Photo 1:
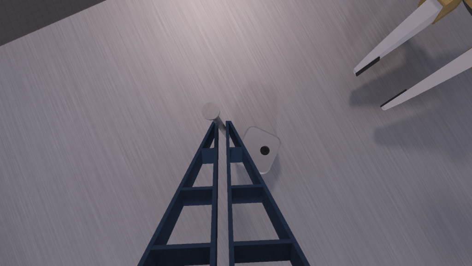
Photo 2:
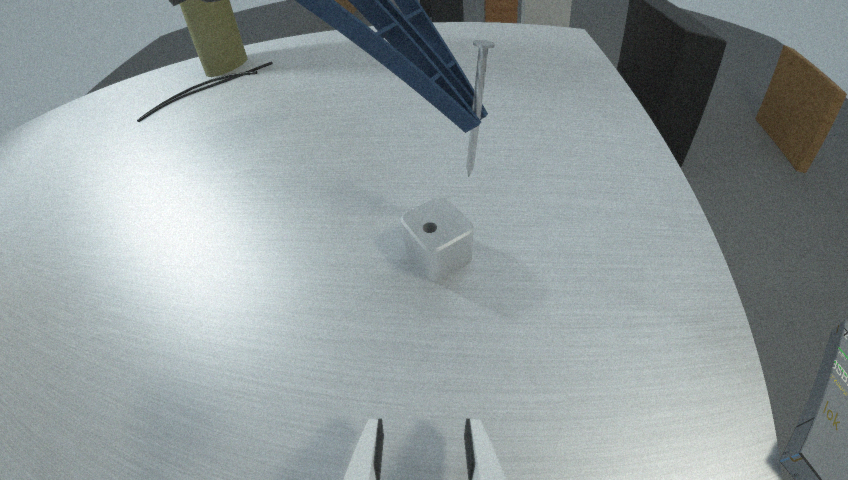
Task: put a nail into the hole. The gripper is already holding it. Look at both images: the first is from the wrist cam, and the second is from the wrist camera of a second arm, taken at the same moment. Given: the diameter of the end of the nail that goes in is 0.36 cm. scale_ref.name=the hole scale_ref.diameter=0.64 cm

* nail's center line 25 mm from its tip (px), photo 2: [474, 127]

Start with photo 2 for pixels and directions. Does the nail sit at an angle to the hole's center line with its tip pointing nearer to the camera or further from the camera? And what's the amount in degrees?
4 degrees nearer

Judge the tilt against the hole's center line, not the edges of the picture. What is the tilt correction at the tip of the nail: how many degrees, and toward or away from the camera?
4° away from the camera

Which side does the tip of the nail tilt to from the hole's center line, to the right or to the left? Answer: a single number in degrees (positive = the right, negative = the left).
-5

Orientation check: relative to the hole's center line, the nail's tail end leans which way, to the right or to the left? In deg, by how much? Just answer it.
5 degrees right
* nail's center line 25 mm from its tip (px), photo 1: [223, 129]
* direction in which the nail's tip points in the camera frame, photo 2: [-0.02, 0.69, 0.72]
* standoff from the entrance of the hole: 14 mm
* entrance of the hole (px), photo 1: [264, 150]
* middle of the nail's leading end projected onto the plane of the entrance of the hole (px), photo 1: [229, 140]
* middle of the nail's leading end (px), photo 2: [468, 176]
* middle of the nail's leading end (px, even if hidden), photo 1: [229, 137]
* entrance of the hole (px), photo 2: [429, 227]
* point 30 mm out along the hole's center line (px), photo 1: [270, 145]
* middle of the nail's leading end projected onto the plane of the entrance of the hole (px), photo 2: [468, 199]
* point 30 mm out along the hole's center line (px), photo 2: [425, 175]
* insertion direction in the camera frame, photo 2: [0.08, 0.64, 0.76]

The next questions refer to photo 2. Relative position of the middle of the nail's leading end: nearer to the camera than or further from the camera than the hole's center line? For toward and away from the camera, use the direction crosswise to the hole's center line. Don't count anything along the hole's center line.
further

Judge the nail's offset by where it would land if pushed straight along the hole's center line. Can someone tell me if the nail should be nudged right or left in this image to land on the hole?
It should be nudged left.

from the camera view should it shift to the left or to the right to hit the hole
to the left

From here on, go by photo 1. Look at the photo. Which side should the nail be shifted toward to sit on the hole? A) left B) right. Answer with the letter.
B

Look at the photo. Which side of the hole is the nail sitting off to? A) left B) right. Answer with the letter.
A
